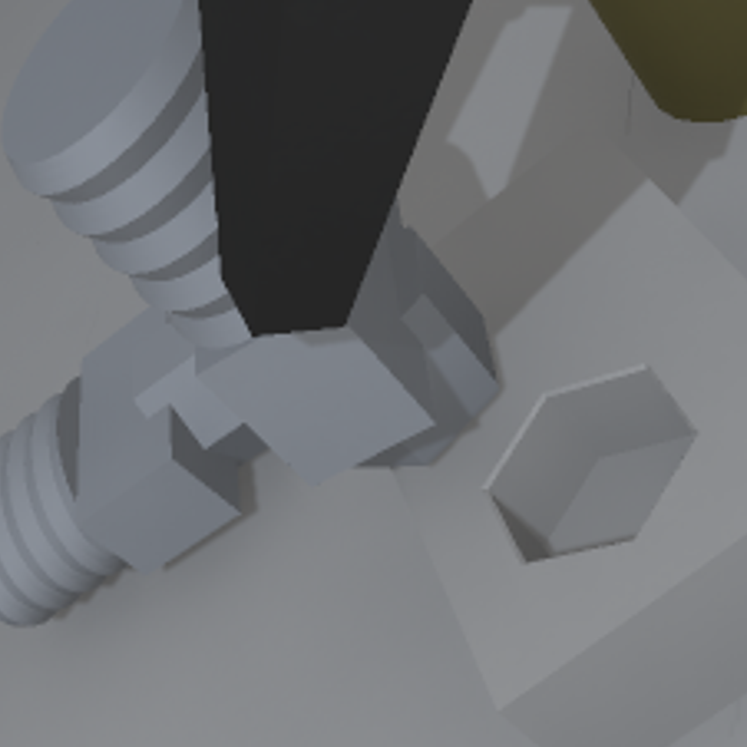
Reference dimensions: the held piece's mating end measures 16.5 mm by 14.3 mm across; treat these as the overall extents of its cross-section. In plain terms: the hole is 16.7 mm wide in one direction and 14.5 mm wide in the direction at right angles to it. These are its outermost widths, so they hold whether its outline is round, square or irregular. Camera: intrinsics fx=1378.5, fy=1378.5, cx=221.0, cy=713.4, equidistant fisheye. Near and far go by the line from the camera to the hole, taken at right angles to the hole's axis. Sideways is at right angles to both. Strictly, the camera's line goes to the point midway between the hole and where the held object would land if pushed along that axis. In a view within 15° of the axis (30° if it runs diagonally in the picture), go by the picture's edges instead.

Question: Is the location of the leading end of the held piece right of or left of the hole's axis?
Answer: left
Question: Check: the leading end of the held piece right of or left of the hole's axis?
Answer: left
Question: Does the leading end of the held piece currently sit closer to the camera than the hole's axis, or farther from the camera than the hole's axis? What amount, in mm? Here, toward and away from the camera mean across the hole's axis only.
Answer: farther, 17.1 mm
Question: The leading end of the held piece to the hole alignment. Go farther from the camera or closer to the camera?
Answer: closer
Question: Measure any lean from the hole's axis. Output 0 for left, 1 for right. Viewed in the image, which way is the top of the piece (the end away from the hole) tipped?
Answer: 1
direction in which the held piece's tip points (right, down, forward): [0.61, 0.45, 0.65]
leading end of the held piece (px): [417, 396]
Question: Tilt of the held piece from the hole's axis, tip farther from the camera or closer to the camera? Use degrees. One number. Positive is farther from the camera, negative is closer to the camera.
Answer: 1
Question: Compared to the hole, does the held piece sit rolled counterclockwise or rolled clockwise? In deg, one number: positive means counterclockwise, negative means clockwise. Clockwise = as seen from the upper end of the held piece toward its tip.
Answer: -13
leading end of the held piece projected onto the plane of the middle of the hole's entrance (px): [427, 406]
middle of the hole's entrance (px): [586, 461]
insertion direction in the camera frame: [0.66, 0.43, 0.62]
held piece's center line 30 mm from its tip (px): [174, 131]
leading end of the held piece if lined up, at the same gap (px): [575, 449]
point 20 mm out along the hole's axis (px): [420, 278]
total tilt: 3°
